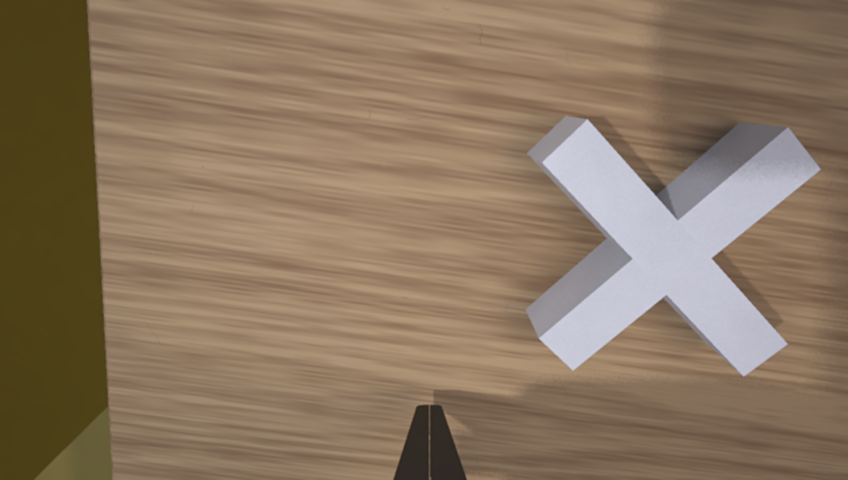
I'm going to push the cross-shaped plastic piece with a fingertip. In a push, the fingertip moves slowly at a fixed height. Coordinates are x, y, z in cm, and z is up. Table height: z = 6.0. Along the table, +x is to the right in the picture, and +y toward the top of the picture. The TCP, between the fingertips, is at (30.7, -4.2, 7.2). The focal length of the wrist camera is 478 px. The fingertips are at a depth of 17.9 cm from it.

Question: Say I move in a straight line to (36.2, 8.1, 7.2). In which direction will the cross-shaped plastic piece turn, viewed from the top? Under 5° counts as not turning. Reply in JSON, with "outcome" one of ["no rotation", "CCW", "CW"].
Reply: {"outcome": "CW"}
